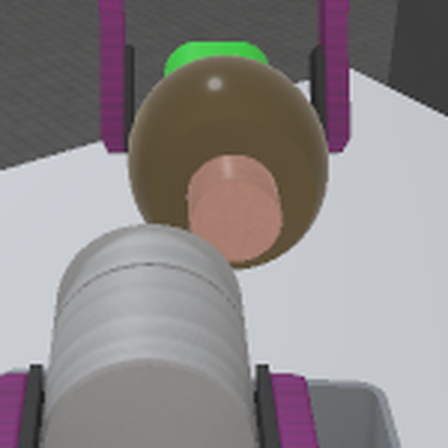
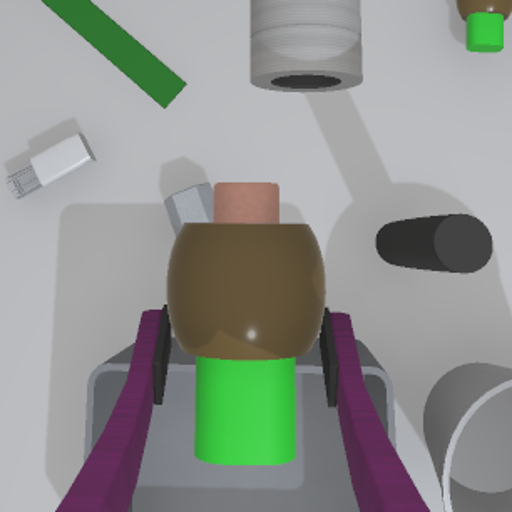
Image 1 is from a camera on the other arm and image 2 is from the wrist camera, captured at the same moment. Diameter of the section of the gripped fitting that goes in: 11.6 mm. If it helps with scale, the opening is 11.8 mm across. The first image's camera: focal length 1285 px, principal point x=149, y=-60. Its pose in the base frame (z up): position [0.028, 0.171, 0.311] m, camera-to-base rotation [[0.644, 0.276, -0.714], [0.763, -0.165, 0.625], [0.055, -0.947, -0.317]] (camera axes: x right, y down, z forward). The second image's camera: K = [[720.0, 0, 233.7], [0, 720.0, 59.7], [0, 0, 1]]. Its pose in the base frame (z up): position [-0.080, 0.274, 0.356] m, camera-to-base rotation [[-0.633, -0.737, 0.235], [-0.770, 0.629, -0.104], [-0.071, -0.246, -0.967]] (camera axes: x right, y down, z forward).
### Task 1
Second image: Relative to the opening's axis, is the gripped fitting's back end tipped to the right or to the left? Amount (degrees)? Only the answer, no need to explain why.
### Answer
0°
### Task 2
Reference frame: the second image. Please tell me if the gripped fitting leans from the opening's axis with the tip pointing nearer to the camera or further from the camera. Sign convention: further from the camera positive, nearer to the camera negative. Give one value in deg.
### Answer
-1
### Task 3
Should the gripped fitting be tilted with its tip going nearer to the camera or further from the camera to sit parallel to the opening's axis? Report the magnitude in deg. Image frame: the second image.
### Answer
1° further
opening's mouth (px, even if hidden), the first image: x=149, y=306
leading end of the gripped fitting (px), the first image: x=235, y=222
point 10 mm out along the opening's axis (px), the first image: x=149, y=257
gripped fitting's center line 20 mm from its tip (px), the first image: x=226, y=150
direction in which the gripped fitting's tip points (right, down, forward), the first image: [0.00, 0.29, -0.96]
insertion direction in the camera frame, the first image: [0.00, 0.30, -0.95]
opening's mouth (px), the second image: x=305, y=82
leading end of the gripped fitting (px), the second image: x=246, y=183
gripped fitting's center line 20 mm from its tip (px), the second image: x=245, y=302
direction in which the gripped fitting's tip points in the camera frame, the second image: [0.01, -0.98, 0.21]
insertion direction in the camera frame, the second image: [0.01, -0.97, 0.23]
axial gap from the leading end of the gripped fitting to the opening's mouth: 18.3 mm
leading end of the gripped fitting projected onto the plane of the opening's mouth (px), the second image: x=247, y=81
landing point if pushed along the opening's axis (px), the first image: x=246, y=307
